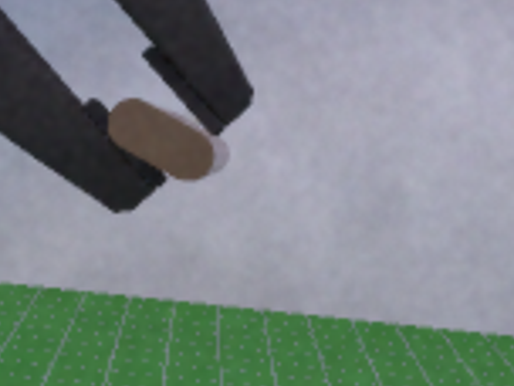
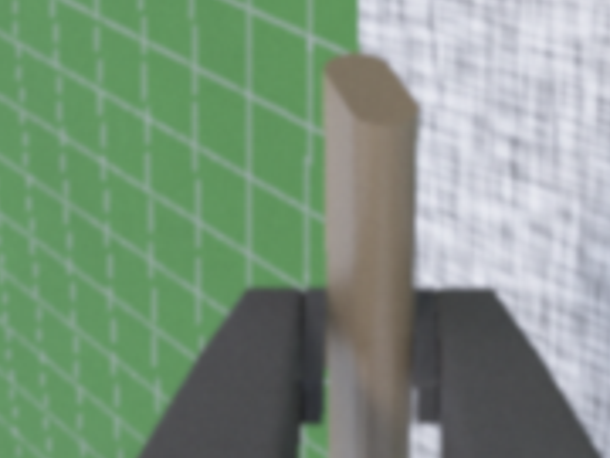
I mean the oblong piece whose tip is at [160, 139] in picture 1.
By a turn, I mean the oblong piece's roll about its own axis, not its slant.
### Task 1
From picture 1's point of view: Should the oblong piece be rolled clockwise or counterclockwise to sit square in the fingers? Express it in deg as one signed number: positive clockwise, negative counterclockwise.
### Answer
19

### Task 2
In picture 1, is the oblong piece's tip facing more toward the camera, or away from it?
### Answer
toward

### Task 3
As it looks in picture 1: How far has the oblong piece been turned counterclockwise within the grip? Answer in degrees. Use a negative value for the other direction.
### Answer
19
